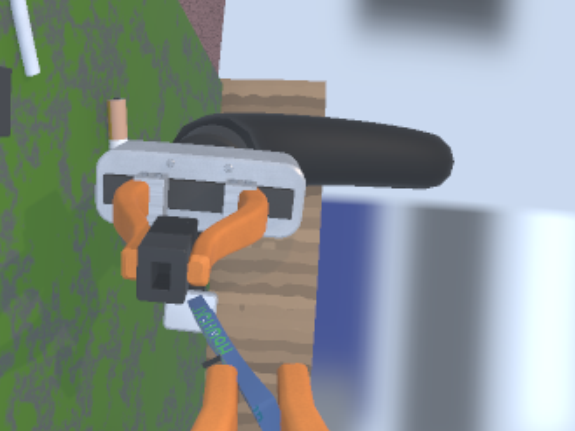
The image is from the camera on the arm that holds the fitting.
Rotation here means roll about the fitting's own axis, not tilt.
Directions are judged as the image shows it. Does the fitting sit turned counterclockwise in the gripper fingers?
yes

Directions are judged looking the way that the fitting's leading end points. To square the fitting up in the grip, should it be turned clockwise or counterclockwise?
clockwise

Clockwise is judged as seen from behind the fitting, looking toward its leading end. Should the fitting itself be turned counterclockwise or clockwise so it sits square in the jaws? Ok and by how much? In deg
18 degrees clockwise

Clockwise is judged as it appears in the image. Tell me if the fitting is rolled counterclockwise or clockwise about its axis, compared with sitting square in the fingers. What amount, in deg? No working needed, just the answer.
18 degrees counterclockwise
